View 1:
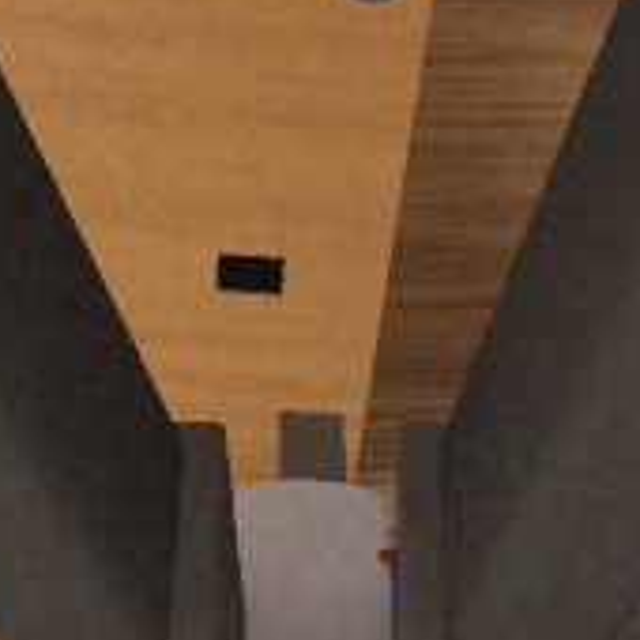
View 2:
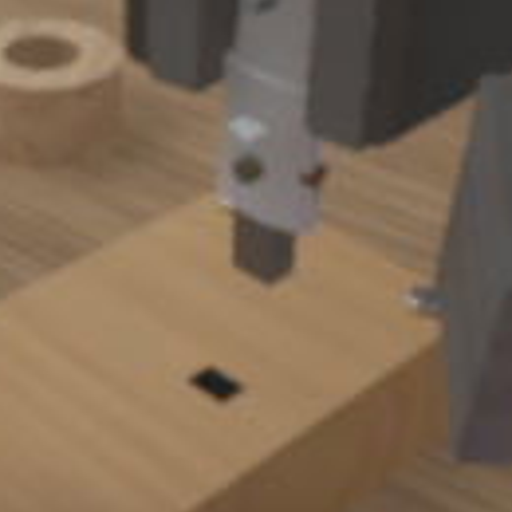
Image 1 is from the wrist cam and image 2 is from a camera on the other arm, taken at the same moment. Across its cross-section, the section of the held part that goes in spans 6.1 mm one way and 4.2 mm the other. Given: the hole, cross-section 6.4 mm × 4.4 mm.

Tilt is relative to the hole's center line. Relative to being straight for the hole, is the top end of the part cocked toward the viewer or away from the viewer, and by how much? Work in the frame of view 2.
Toward the viewer, 2.0°
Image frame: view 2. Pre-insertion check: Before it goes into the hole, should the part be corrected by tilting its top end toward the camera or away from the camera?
Its top end should be tilted 2.0° away from the camera.
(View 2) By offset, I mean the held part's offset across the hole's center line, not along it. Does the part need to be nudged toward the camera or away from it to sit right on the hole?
Away from it
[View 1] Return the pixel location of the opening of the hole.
(250, 274)
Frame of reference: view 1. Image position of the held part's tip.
(309, 426)
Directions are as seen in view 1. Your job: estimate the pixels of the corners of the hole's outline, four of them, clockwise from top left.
(219, 254), (283, 259), (280, 294), (218, 289)
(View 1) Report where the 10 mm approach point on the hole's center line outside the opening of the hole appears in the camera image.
(249, 346)
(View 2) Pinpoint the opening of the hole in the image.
(216, 384)
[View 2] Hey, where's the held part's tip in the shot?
(262, 269)
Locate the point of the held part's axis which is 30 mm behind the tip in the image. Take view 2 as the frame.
(277, 31)
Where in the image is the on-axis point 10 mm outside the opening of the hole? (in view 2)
(219, 321)
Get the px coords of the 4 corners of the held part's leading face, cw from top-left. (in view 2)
(231, 266), (255, 251), (293, 273), (269, 288)
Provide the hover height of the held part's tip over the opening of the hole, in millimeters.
20.4 mm
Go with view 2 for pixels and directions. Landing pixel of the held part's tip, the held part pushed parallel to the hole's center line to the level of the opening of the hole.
(251, 403)
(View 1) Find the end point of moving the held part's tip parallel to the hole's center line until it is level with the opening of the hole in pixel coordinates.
(308, 275)
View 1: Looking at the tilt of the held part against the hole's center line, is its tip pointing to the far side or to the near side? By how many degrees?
Near side, 2.0°
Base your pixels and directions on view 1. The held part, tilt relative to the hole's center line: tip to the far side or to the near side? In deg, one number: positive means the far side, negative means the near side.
-2.0
